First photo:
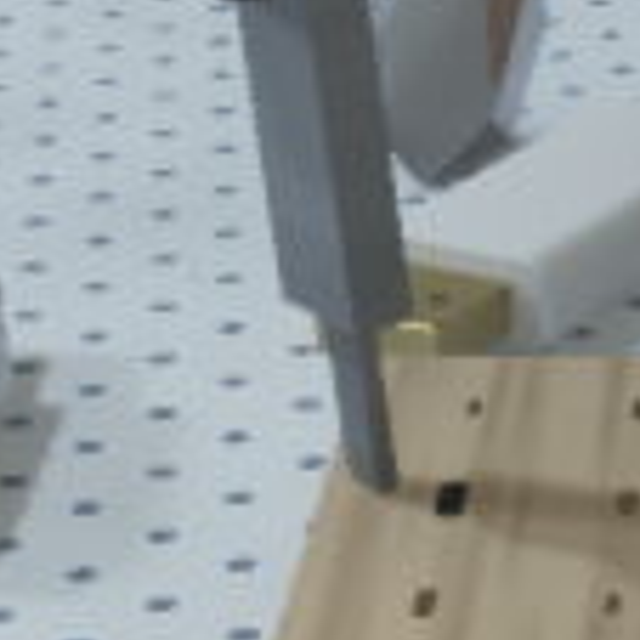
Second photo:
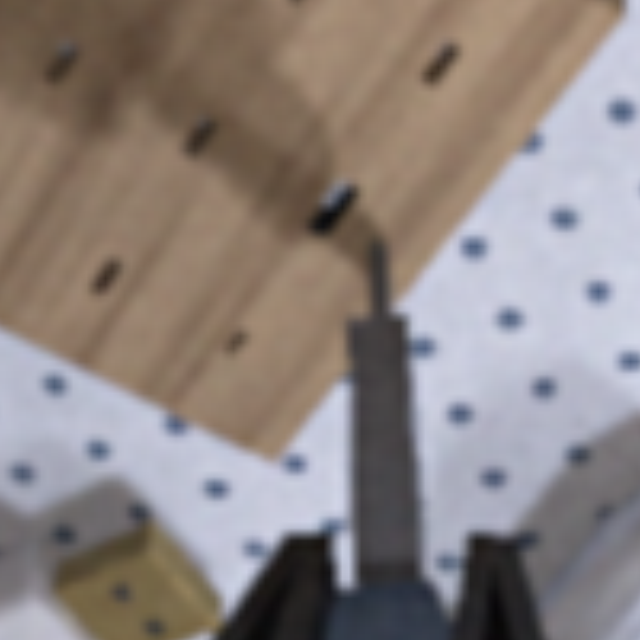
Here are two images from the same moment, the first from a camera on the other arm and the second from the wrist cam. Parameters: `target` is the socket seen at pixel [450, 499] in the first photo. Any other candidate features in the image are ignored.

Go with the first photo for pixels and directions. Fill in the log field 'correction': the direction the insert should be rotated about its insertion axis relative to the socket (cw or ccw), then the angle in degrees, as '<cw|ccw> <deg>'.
cw 36

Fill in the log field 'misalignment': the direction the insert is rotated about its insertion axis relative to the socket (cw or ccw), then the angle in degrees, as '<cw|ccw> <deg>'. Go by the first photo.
ccw 36

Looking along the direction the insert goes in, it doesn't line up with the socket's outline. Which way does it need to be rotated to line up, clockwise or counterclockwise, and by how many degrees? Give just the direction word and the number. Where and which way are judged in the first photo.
clockwise 36

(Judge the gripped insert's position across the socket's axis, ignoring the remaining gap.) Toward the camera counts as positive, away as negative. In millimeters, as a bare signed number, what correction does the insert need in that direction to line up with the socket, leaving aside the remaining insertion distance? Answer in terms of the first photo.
3

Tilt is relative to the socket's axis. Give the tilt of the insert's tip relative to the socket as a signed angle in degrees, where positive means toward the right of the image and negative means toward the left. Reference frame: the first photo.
+5°

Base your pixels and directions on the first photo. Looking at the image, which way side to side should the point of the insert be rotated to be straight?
Left

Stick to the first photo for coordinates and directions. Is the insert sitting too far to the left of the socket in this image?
Yes
